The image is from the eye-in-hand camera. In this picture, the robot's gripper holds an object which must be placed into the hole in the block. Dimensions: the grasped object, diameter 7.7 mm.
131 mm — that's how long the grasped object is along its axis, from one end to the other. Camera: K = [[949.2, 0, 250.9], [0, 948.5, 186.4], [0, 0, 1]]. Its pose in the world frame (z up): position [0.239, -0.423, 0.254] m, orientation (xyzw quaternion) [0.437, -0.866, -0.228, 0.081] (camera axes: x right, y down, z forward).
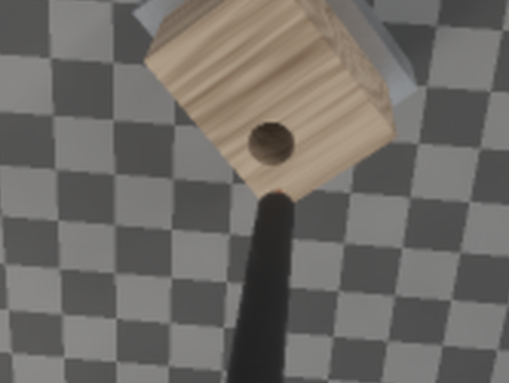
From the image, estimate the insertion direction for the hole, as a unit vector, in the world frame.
[0.00, 0.00, -1.00]

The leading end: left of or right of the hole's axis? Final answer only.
Right

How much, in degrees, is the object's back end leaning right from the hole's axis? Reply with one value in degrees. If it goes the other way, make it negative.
-1.0

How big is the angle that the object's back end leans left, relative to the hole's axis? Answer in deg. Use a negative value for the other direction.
1.0

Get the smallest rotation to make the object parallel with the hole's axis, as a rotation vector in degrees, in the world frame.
[-6, -8, 0]

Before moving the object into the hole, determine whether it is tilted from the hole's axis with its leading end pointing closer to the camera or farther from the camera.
Farther

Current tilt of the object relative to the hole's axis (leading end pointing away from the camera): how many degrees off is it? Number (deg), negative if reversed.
10.3

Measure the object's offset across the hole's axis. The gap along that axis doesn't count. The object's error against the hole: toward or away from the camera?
Away
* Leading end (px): x=278, y=189
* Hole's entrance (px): x=271, y=144
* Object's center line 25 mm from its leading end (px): x=273, y=228
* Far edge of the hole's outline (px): x=269, y=165
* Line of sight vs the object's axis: 17.7°
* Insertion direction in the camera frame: [0.06, -0.47, 0.88]
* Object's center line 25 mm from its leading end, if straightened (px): x=274, y=249
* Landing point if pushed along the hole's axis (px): x=281, y=153
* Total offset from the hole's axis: 3 mm
